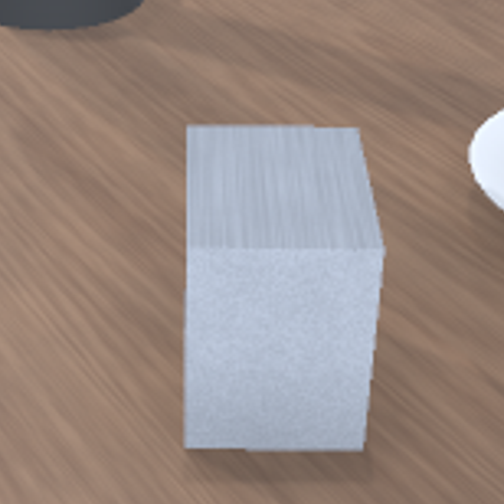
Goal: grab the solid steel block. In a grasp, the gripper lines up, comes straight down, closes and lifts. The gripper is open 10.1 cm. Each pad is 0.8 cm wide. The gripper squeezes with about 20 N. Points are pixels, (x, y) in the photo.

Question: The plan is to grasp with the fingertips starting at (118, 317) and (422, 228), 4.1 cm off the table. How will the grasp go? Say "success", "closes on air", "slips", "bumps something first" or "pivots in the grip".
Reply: pivots in the grip
